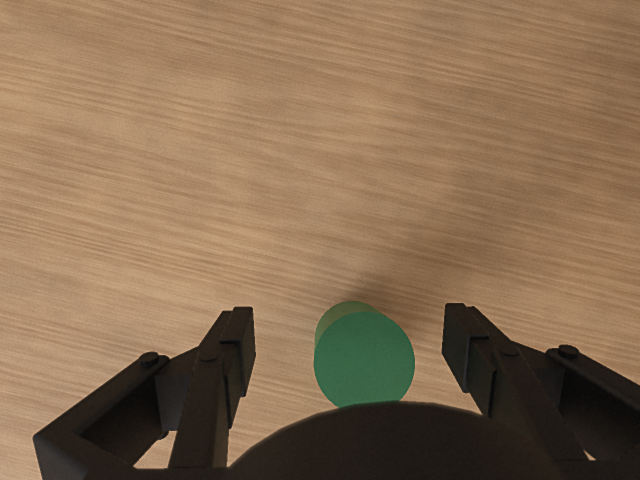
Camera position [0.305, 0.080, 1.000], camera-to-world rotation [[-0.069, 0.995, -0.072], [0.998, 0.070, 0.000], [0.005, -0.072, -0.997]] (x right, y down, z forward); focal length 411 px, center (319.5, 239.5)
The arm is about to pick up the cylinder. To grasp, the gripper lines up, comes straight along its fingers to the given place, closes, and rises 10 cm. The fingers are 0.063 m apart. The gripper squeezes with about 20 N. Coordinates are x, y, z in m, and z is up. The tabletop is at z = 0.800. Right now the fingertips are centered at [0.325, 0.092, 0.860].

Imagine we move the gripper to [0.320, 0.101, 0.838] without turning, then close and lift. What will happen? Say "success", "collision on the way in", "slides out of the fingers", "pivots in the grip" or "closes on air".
success
